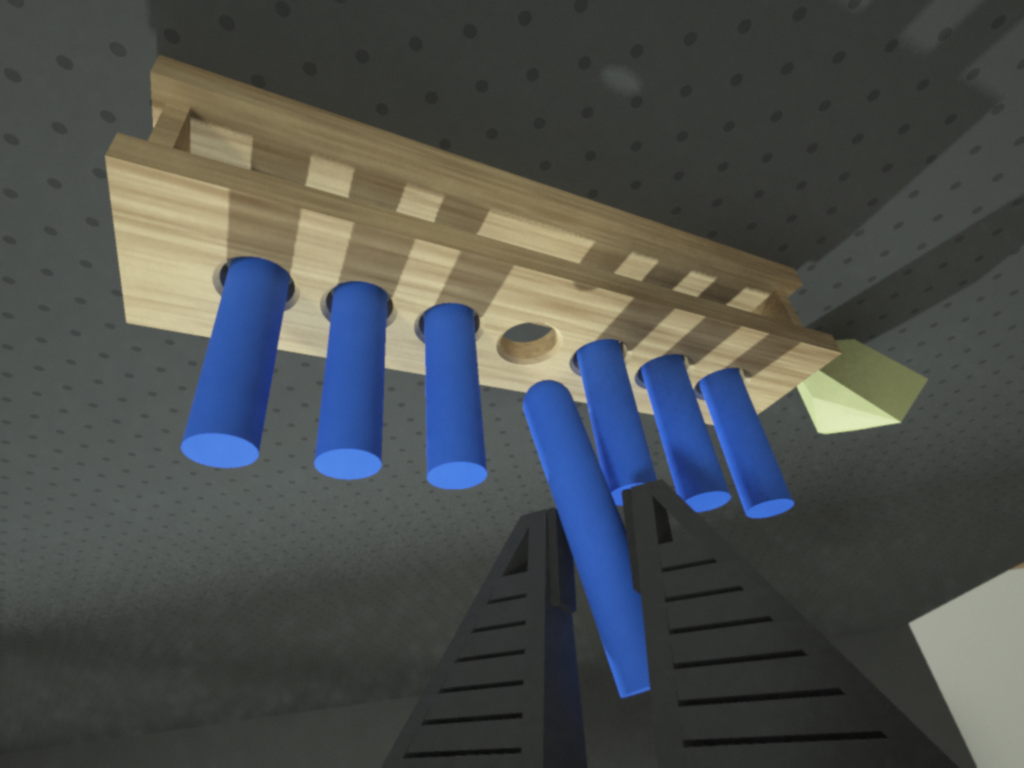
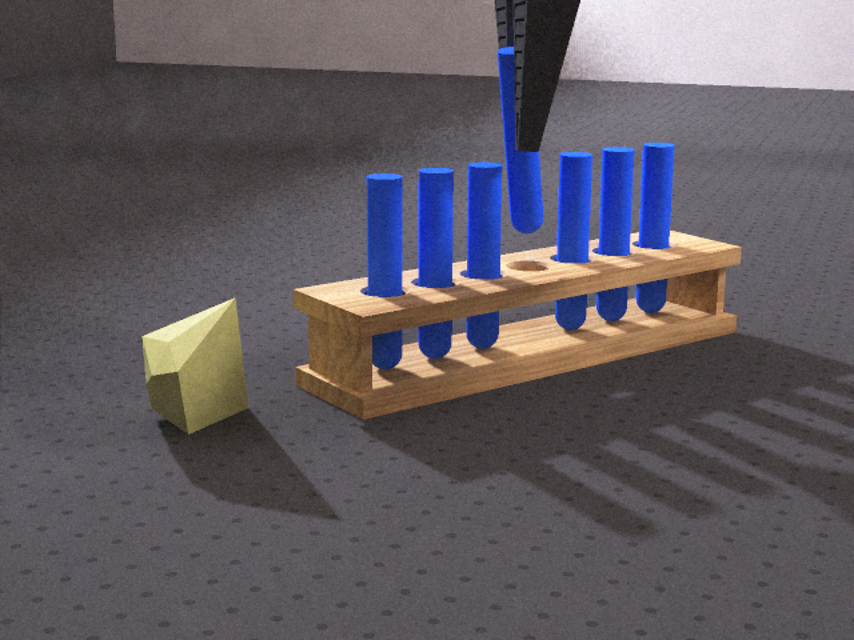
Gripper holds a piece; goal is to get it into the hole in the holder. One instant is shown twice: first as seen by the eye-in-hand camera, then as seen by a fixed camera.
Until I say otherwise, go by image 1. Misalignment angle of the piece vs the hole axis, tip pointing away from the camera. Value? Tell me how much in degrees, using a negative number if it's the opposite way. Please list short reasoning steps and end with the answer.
If it were straight, the piece would be seen about 55° from end-on
It's seen about 58° from end-on
Its back end leans 58 - 55 = 3° farther from the camera, so its tip points closer to the camera
So: -3
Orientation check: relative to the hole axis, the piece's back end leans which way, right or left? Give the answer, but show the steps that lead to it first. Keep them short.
Tip at (541, 384)
30 mm back along its center line: (600, 546)
If it were straight, that would be at (567, 551)
The difference has a component of 33.8 px right
At about 6.82 px/mm, that's 33.8 / 6.82 = 5.0 mm
Its back end leans asin(5.0 / 30) = 10° that way, so its tip points left
So: right
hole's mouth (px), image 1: (529, 344)
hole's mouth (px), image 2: (529, 265)
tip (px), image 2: (528, 232)
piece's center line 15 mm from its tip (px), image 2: (524, 178)
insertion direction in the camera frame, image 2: [0.00, 0.96, 0.27]
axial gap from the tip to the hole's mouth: 9.3 mm
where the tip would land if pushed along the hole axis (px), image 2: (527, 266)
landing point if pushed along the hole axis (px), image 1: (534, 344)
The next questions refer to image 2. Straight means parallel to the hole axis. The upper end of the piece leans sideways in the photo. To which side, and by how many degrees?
Left, 5°
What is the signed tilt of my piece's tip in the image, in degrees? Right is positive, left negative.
5°
